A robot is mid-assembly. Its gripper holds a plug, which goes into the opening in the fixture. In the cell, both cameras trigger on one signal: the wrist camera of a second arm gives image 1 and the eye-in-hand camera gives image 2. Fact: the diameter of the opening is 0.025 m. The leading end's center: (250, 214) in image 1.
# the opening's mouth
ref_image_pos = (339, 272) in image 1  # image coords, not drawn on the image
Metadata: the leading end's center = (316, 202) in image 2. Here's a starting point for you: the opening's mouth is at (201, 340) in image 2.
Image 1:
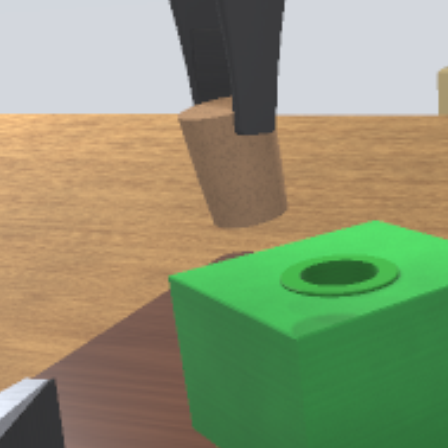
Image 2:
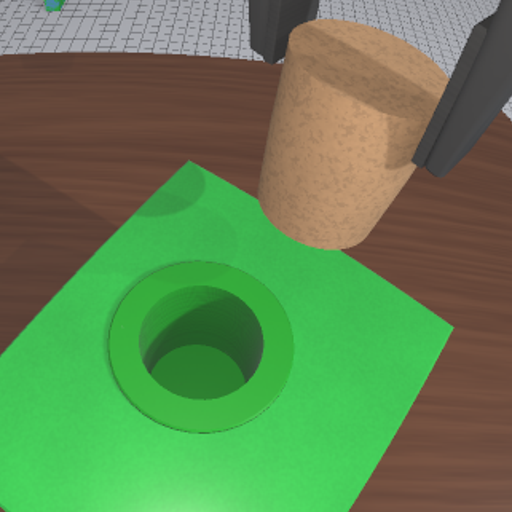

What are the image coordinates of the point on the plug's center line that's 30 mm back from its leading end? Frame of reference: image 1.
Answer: (224, 109)

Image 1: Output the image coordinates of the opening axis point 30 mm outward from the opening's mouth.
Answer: (332, 176)

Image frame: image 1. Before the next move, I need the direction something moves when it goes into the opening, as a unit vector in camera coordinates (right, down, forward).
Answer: [0.05, 0.90, 0.44]

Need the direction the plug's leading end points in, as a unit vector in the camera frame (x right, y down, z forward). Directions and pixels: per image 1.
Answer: [0.17, 0.85, 0.49]

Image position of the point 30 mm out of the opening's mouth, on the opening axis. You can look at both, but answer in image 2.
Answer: (209, 258)

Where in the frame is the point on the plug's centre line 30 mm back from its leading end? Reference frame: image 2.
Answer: (373, 68)

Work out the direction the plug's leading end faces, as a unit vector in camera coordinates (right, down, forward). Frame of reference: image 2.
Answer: [-0.14, 0.44, 0.89]

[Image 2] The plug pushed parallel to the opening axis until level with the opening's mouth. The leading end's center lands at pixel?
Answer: (293, 267)

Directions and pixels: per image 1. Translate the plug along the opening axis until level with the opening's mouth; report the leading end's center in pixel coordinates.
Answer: (259, 289)

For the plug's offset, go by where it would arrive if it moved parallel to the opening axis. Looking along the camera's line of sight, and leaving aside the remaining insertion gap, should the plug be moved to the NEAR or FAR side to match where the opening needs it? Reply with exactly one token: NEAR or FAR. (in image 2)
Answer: NEAR

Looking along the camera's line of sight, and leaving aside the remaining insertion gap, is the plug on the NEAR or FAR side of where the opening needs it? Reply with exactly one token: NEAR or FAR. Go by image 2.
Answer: FAR

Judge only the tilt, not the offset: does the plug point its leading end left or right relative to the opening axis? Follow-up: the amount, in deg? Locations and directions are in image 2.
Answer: Left, 4 deg

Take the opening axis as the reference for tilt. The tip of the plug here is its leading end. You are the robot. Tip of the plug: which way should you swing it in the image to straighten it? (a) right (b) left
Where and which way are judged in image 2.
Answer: a

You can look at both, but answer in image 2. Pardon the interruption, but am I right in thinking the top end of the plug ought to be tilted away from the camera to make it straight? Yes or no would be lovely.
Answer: No

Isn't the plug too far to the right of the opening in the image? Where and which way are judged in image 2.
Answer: Yes

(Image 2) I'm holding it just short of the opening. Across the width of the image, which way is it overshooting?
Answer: To the right.
